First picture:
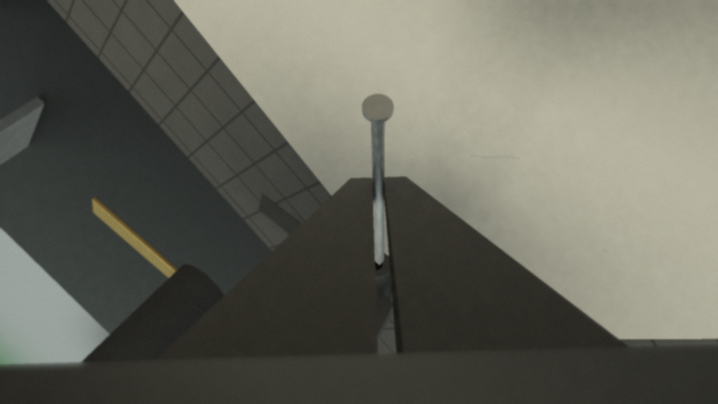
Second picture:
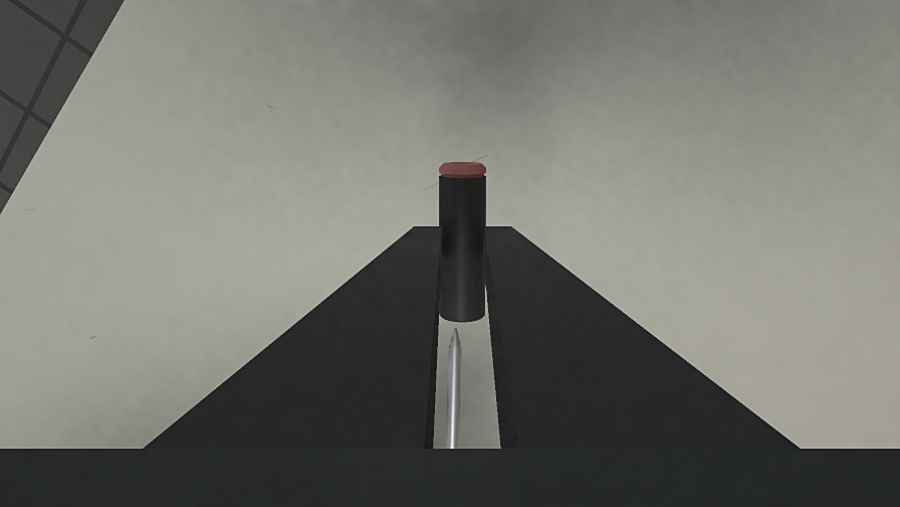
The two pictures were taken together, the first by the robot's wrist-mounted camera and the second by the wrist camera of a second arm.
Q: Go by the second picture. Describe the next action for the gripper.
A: Shift the grasped nail 1.2 mm right. Then slide it straight in.
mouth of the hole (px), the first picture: [376, 263]
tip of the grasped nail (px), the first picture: [379, 264]
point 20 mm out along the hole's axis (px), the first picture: [376, 229]
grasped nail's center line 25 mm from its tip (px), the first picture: [378, 223]
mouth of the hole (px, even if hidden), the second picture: [462, 316]
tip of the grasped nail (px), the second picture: [455, 328]
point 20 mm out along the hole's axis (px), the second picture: [462, 420]
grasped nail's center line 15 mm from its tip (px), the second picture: [453, 407]
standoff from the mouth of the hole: 2.1 mm
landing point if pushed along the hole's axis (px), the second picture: [455, 316]
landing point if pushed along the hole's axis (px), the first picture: [379, 267]
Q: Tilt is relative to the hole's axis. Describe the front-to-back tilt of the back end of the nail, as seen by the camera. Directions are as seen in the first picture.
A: Leaning toward the camera
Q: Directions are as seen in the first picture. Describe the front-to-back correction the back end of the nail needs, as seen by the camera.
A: Leaning away from the camera
